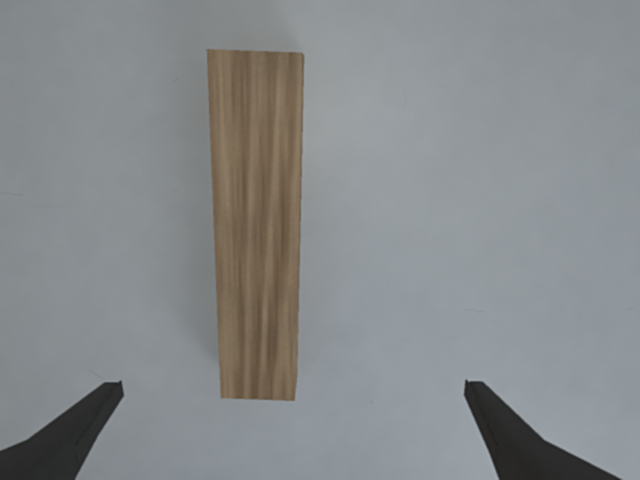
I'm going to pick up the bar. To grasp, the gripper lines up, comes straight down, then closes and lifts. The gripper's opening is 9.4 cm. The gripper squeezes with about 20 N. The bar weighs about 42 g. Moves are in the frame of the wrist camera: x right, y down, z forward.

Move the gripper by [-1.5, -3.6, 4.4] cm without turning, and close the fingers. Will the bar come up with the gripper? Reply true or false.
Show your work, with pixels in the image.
Open fingertips: [133, 252] and [387, 251]
Their height above the table: 1.9 cm
Way in: clear.
Between the pads: nothing. They close 0.3 cm short of it.
Answer: false
